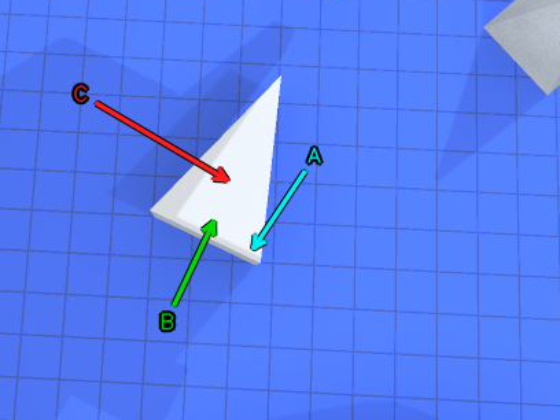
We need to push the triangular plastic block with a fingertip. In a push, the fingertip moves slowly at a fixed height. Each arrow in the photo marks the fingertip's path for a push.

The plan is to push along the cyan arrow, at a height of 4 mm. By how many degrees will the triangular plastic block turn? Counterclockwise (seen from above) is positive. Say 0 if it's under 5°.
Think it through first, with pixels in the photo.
The push goes from [304, 172] to [253, 247].
In the photo, it goes mostly down.
The center of mass is at [229, 186].
The push's line passes right of the center of mass.
Pushing down, right of the center of mass, turns it clockwise.
Answer: -17
